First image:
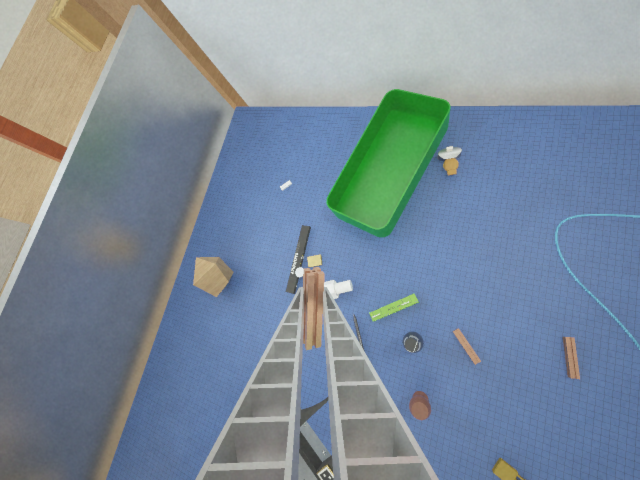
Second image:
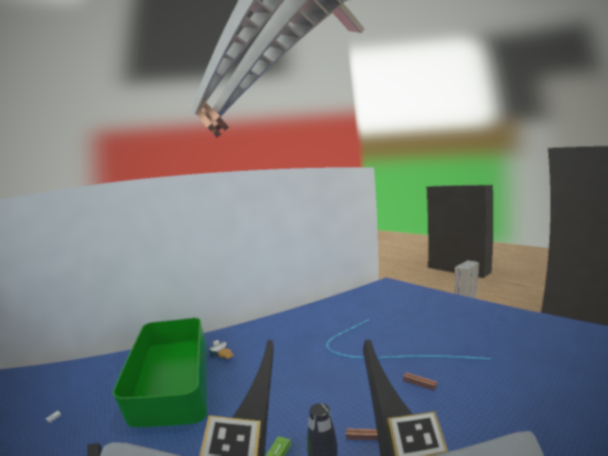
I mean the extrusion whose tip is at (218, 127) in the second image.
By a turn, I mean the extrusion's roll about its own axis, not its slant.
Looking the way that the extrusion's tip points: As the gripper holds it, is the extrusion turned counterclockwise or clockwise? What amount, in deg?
Counterclockwise, 18 degrees

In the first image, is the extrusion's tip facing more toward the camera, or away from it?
Away
